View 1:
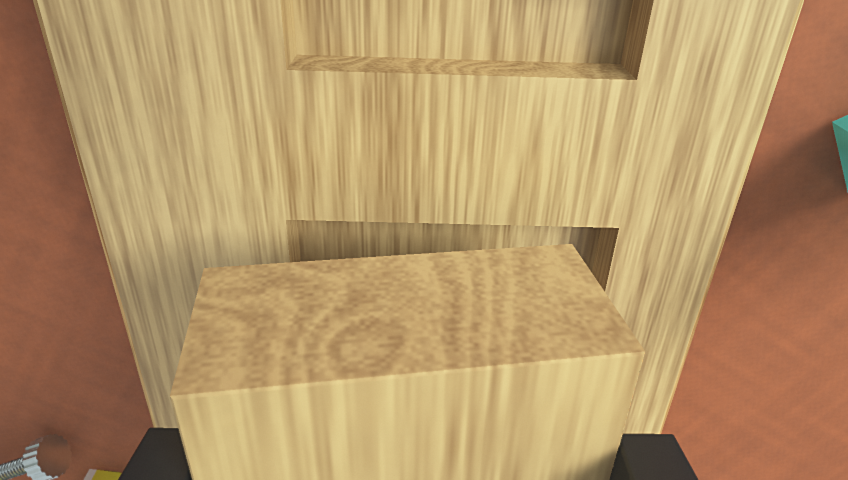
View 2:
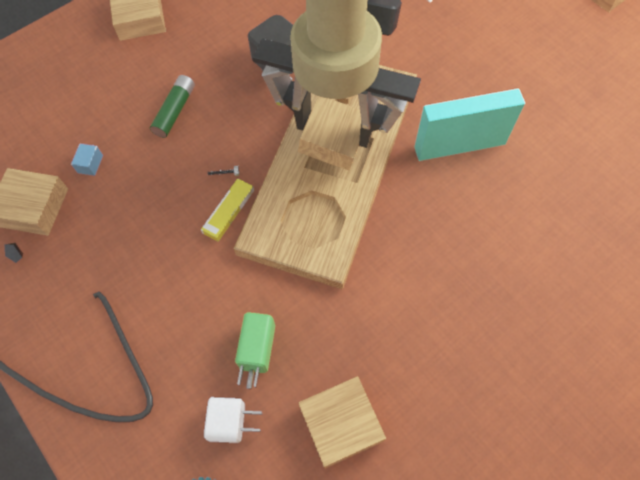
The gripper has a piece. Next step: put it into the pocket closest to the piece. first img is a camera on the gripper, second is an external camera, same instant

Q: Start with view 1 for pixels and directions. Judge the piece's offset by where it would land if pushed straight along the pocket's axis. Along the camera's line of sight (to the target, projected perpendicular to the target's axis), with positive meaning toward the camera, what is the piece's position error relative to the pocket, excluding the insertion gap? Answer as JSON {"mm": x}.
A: {"mm": 3.6}

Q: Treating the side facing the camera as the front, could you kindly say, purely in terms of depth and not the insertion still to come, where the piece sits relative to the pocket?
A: In front of it

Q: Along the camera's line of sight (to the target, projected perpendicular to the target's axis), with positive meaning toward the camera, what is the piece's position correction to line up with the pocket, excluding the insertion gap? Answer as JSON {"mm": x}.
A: {"mm": -3.6}

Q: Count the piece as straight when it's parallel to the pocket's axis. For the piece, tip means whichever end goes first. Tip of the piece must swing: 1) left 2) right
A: 2

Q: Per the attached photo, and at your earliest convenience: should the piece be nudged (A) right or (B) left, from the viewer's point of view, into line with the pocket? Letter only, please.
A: A

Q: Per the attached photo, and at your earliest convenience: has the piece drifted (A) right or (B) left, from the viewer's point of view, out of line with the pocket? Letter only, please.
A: B

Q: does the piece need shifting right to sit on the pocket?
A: yes
